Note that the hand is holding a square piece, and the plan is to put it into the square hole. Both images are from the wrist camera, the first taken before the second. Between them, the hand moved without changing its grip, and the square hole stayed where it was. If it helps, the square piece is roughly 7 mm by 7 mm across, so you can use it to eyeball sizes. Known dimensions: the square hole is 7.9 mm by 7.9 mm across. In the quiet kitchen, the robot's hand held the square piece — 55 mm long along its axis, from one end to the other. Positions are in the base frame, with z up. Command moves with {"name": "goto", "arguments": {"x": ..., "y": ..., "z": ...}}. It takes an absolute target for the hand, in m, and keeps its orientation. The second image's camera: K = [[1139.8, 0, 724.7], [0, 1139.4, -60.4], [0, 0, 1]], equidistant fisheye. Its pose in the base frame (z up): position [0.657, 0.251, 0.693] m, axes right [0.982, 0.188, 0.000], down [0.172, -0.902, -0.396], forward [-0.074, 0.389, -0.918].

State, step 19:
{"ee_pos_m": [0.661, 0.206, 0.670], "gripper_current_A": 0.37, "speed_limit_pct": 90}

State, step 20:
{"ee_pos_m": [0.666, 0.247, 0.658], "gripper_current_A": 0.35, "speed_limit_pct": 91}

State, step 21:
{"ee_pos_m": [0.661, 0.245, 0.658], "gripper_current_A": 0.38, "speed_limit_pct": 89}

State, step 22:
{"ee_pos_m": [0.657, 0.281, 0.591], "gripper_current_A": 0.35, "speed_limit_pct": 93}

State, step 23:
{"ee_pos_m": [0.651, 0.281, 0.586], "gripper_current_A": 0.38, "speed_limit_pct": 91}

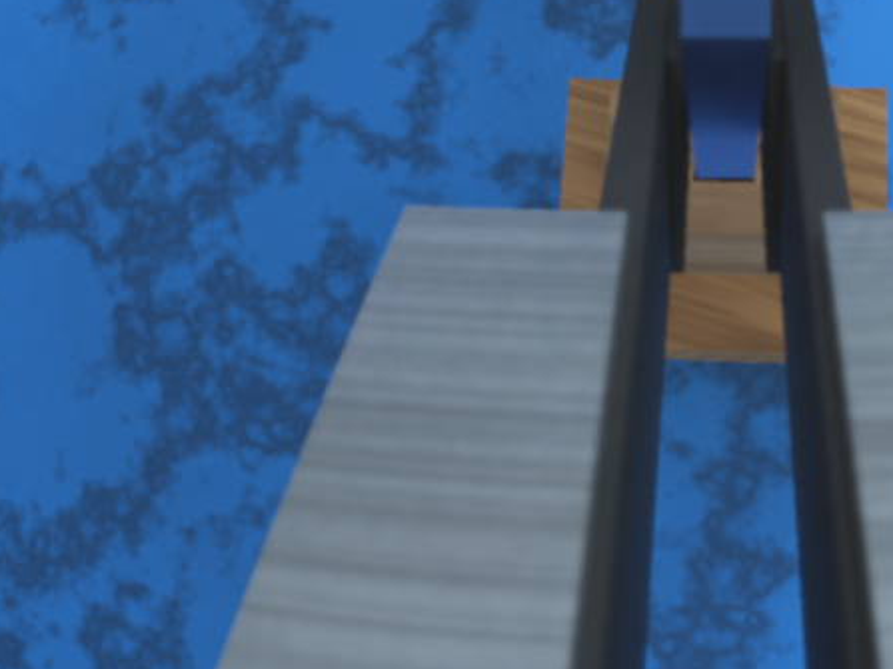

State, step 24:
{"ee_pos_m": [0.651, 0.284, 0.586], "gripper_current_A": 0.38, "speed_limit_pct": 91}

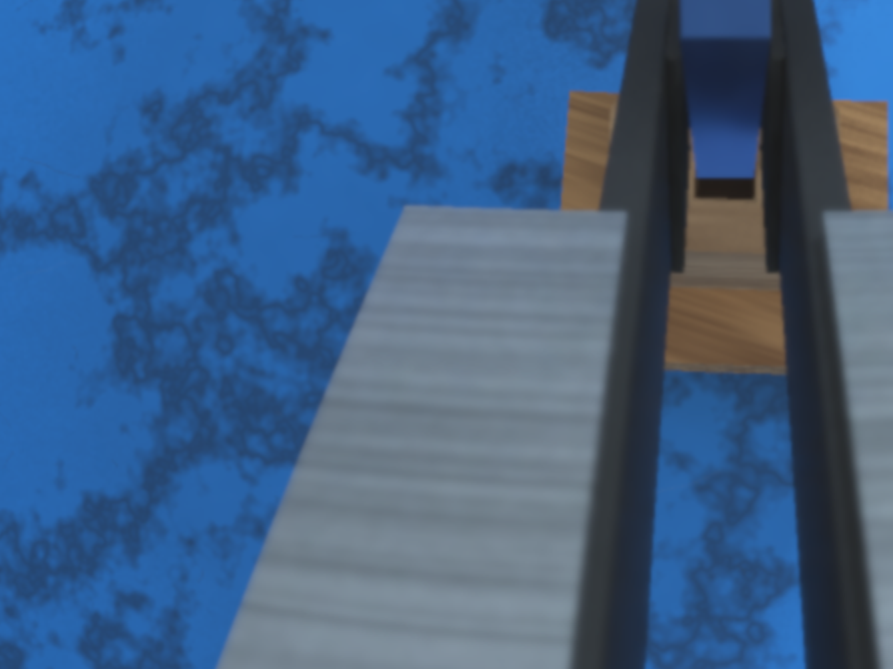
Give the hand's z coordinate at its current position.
0.586
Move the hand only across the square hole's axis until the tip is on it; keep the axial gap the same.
{"name": "goto", "arguments": {"x": 0.651, "y": 0.283, "z": 0.586}}
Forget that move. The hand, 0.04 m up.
{"name": "goto", "arguments": {"x": 0.651, "y": 0.284, "z": 0.626}}
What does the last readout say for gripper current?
0.38 A
